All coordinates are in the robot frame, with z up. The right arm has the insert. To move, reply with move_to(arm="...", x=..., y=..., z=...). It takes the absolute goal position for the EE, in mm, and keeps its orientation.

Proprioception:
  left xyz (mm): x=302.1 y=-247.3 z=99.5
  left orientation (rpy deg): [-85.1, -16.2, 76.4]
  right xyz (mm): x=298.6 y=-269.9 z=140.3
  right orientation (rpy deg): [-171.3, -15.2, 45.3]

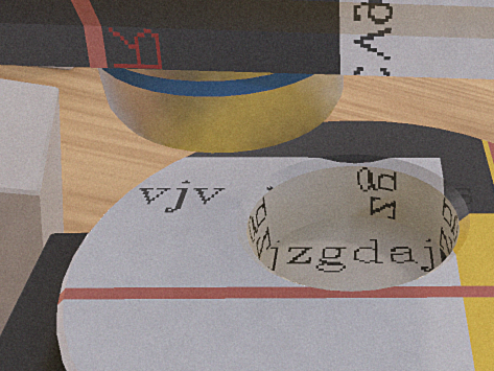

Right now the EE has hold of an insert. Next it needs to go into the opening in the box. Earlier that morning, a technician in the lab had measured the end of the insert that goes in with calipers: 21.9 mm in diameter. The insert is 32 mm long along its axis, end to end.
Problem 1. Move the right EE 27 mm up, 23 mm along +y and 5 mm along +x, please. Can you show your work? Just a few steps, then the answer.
Now at x=298.6 y=-269.9 z=140.3
Move by x=5.0 y=23.0 z=27.0
x: 298.6 + 5.0 = 303.6
y: -269.9 + 23.0 = -246.9
z: 140.3 + 27.0 = 167.3
So: move_to(arm="right", x=303.6, y=-246.9, z=167.3)
